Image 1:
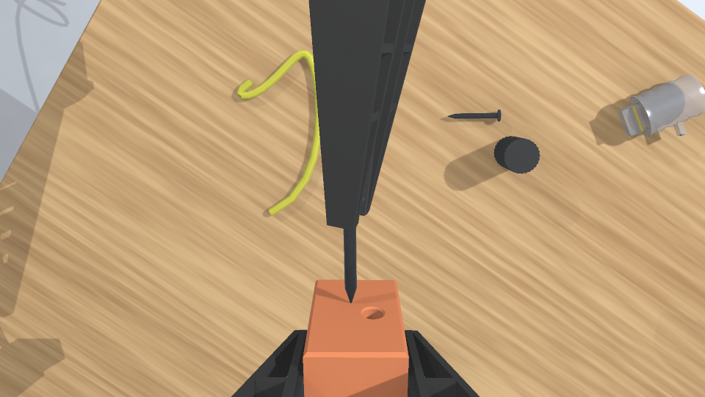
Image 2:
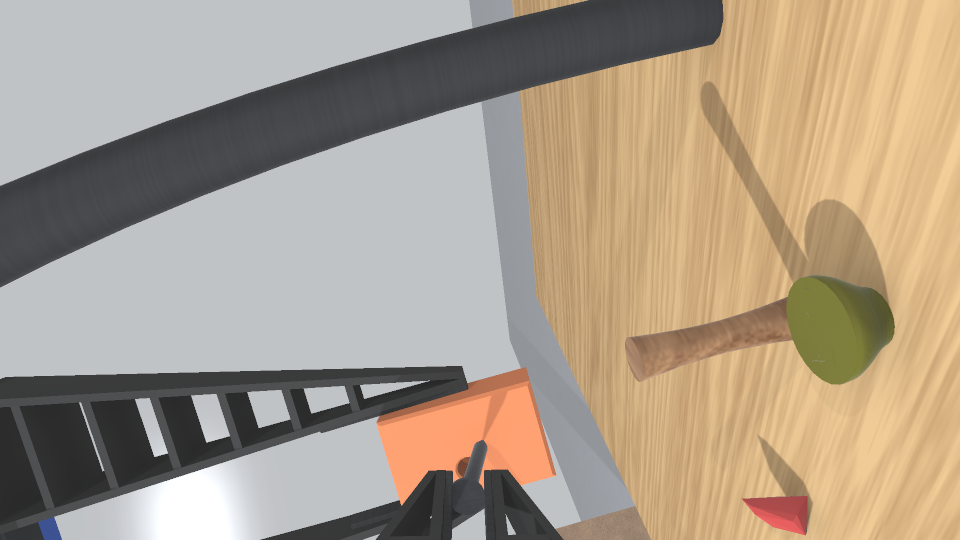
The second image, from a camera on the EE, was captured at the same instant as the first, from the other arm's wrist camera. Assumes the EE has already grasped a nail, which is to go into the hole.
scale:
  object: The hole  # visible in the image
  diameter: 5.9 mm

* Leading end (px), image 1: [351, 302]
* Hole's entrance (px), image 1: [372, 312]
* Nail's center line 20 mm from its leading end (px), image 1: [350, 242]
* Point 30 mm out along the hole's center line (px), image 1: [374, 211]
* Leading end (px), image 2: [482, 440]
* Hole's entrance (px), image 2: [468, 468]
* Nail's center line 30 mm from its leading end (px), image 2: [468, 489]
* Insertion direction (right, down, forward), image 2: [0.00, -0.09, 1.00]
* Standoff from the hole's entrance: 0.1 mm
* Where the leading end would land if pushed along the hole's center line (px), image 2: [482, 440]
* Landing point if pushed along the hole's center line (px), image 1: [351, 303]
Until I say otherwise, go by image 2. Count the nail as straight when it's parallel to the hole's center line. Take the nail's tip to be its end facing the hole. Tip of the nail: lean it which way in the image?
Left
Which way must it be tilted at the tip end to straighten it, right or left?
left
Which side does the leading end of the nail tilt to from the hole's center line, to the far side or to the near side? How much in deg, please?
Near side, 1°
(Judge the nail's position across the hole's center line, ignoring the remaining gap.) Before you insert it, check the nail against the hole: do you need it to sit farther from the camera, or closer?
Farther
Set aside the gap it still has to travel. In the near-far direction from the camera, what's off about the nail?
It's too near the camera.
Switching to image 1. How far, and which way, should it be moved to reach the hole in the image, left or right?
6.3 mm right
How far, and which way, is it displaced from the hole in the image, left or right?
6.3 mm left
